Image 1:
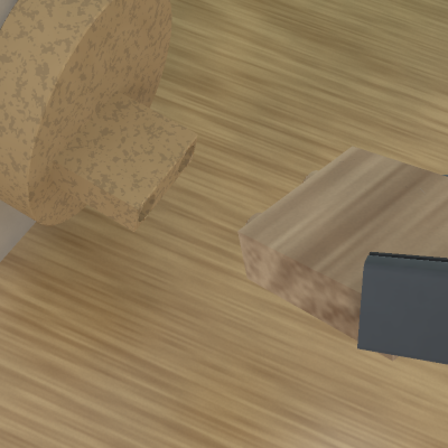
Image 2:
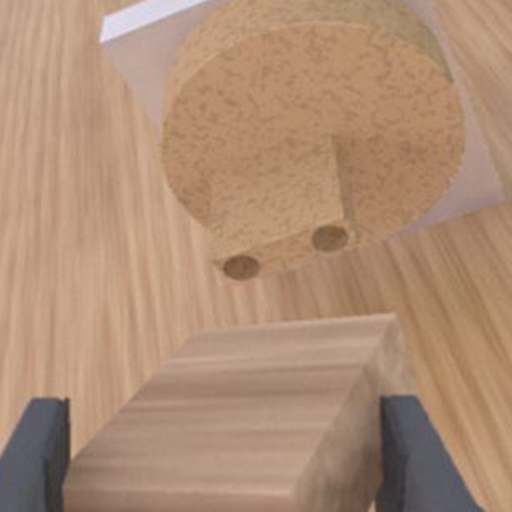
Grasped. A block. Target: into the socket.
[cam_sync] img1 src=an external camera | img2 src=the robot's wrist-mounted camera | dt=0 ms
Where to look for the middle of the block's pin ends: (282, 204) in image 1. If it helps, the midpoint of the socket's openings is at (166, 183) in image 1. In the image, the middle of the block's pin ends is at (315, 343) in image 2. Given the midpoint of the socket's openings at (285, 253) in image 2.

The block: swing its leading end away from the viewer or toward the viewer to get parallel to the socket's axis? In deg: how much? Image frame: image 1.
33° toward
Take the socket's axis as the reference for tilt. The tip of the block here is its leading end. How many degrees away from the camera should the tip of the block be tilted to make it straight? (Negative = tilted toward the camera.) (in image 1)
-33°
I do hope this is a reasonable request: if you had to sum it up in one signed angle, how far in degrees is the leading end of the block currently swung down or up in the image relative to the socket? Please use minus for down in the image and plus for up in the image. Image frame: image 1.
-3°
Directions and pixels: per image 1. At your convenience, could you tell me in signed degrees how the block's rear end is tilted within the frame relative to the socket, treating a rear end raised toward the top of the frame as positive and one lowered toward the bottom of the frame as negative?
+3°
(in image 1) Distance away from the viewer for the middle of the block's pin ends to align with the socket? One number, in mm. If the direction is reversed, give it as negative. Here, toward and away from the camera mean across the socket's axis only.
0.8
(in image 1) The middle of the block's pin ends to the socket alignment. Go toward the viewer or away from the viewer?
away
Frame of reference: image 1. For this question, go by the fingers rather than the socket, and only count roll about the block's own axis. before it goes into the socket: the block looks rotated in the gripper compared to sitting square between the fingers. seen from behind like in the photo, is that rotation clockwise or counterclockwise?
counterclockwise
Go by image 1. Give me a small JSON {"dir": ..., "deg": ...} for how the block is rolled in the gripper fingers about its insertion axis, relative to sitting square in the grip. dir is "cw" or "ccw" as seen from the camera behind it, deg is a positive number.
{"dir": "ccw", "deg": 21}
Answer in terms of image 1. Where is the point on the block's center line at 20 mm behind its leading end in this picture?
(335, 227)
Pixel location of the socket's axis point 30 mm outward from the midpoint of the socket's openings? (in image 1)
(249, 229)
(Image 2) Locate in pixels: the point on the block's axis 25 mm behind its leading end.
(265, 414)
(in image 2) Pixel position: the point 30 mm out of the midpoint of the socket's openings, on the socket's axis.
(292, 354)
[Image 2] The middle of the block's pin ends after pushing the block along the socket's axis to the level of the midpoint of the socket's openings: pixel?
(304, 224)
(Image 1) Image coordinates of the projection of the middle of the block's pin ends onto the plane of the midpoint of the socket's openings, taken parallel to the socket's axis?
(183, 150)
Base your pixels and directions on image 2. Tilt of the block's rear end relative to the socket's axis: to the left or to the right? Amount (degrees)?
25° left
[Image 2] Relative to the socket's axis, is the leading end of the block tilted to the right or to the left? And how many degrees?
25° right
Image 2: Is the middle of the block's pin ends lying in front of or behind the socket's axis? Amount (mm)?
9.7 mm in front
